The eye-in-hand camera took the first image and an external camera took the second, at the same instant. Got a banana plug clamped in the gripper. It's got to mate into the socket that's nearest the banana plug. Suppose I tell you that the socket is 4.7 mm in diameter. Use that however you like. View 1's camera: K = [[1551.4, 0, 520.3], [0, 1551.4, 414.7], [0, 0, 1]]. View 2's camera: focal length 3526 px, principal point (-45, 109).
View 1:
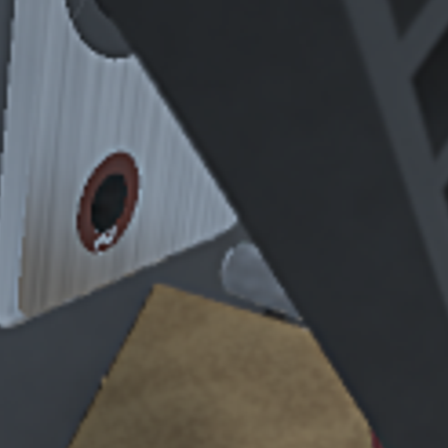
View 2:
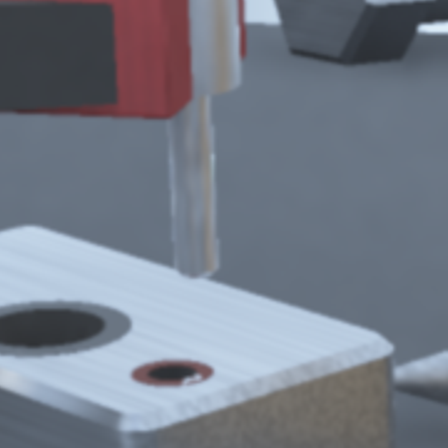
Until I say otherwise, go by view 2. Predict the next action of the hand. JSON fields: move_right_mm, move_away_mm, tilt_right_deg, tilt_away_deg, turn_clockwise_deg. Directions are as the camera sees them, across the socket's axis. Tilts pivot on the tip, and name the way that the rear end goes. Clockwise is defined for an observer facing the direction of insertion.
{"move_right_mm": -2.7, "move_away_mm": 0.6, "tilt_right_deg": 0, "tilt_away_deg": 0, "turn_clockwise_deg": 0}
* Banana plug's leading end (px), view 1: (230, 265)
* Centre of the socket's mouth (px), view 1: (108, 202)
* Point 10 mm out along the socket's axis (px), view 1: (225, 244)
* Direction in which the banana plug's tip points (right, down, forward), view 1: [-0.91, -0.34, 0.23]
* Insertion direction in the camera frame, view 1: [-0.91, -0.34, 0.23]
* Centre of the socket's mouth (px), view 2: (172, 373)
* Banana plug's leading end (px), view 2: (196, 273)
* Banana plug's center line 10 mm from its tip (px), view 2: (192, 169)
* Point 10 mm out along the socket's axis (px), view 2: (167, 270)
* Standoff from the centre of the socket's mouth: 9.7 mm
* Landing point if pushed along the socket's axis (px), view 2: (201, 374)
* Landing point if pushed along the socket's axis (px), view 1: (118, 224)
